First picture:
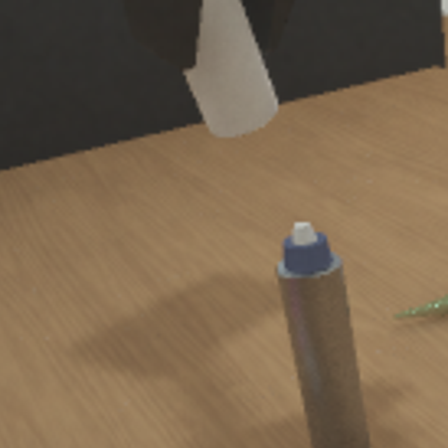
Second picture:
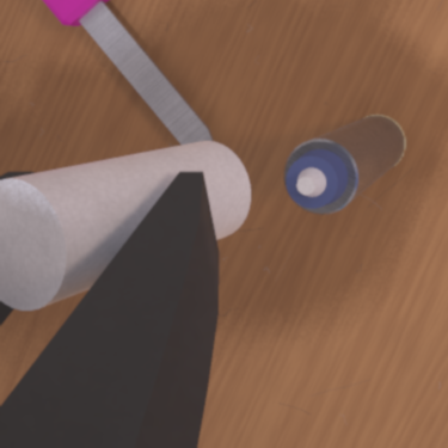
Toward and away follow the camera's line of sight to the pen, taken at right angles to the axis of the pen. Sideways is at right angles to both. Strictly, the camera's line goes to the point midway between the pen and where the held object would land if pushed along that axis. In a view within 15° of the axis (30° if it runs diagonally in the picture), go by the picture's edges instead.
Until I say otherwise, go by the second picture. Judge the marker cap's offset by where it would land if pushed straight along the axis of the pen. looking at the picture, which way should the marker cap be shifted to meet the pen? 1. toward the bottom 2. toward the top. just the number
1
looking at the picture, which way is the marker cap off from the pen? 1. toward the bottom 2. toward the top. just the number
2
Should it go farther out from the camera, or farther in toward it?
Farther in toward the camera, 5.9 mm.
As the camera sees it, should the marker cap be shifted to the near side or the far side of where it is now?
the near side
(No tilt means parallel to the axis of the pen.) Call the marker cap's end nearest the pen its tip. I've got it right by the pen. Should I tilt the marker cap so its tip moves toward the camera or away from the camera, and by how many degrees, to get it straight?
Tip away from the camera, 14.7°
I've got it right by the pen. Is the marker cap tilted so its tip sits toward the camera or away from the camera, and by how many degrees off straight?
Tip toward the camera, 14.7°
